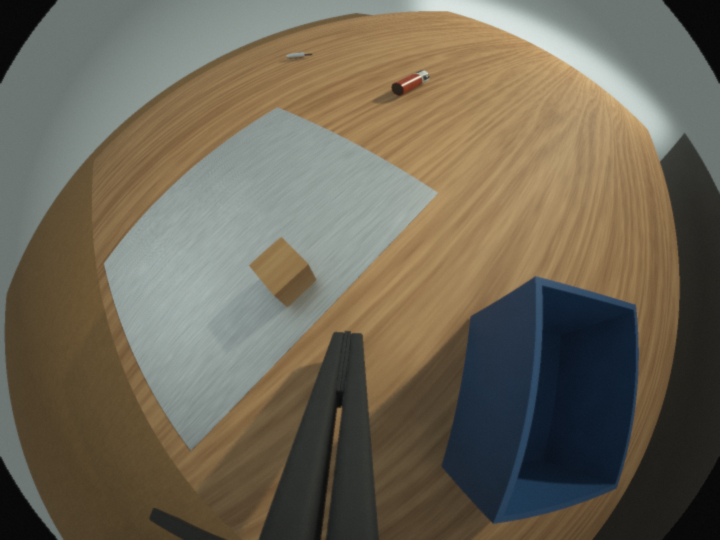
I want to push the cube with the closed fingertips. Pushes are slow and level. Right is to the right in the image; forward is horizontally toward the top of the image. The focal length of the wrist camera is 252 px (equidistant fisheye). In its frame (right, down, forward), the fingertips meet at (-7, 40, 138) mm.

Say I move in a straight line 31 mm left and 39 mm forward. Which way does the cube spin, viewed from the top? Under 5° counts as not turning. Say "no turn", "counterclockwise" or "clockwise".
counterclockwise

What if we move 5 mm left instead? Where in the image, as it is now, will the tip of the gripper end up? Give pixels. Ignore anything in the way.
(338, 340)
